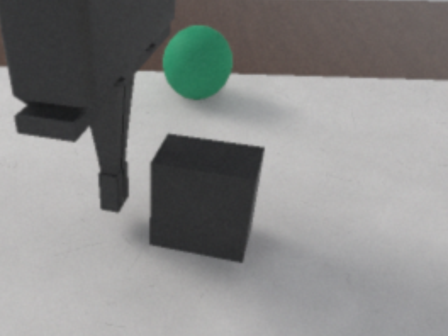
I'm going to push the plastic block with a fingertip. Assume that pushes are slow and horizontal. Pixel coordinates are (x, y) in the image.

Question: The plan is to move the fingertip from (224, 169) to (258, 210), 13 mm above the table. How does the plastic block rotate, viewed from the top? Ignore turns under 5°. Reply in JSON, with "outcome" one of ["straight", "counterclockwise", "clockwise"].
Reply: {"outcome": "clockwise"}
